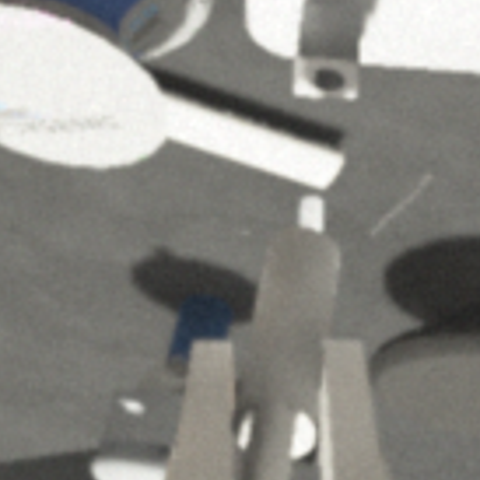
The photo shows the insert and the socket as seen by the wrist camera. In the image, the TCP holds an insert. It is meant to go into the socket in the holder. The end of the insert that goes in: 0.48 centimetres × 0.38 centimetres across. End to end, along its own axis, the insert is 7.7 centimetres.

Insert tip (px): (312, 208)
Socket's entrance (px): (326, 80)
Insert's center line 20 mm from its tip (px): (292, 322)
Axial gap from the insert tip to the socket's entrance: 16.7 mm
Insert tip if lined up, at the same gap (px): (316, 183)
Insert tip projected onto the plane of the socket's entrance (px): (321, 108)
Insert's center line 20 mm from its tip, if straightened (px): (299, 343)
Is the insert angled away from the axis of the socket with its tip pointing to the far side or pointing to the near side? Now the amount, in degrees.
15.0 degrees to the far side
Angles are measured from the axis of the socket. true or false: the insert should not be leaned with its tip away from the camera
true
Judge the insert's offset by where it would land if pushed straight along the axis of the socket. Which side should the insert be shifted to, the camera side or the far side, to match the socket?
The camera side, 7.1 mm.
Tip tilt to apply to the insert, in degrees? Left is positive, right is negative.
+3.2°
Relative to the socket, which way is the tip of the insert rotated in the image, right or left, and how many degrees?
Right, 3.2 degrees
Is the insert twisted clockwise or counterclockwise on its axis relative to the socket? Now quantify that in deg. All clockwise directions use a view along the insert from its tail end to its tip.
Can't tell exactly from this view: somewhere between 7.0 degrees clockwise and 35.0 degrees counterclockwise. I'd look again from closer, or from another side.
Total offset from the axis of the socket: 7.1 mm
